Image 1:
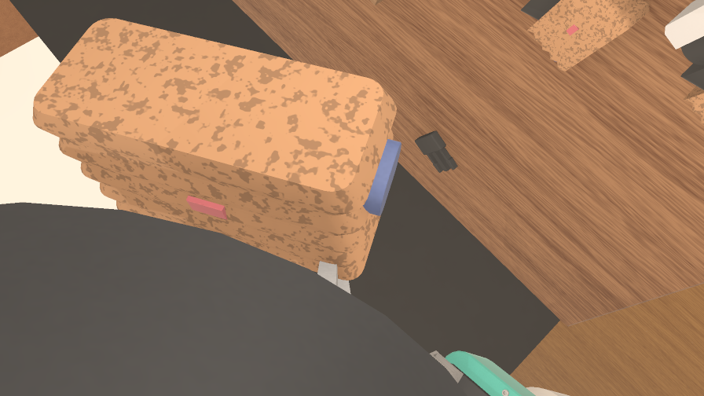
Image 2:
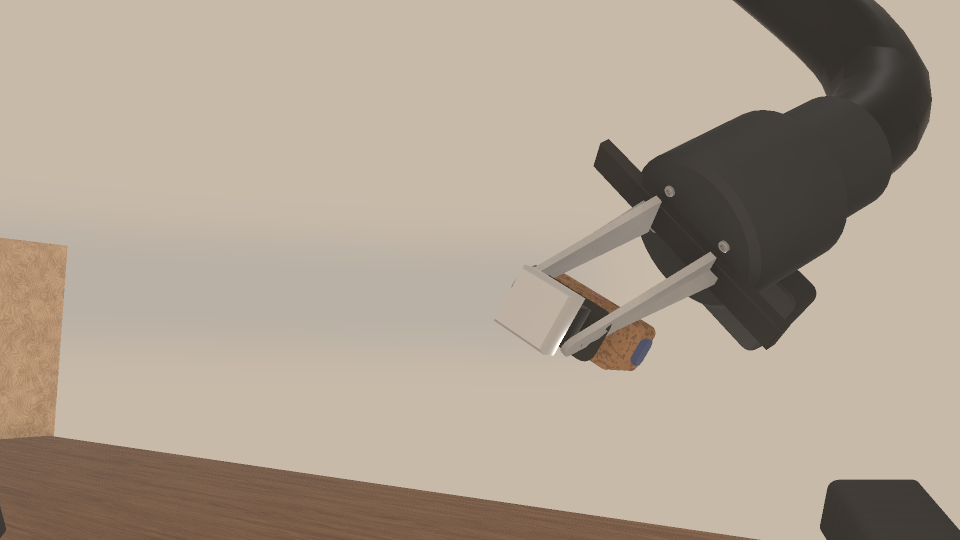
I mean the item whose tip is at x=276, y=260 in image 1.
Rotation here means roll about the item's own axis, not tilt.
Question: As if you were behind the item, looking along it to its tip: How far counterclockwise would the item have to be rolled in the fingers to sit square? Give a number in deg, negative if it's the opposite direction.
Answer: +18
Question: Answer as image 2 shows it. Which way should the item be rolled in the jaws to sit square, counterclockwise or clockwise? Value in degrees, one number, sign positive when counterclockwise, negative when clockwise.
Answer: -18
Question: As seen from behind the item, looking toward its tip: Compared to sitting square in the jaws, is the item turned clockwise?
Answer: Yes
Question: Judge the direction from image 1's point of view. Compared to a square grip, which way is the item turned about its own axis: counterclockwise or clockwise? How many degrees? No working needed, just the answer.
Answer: Clockwise, 18°
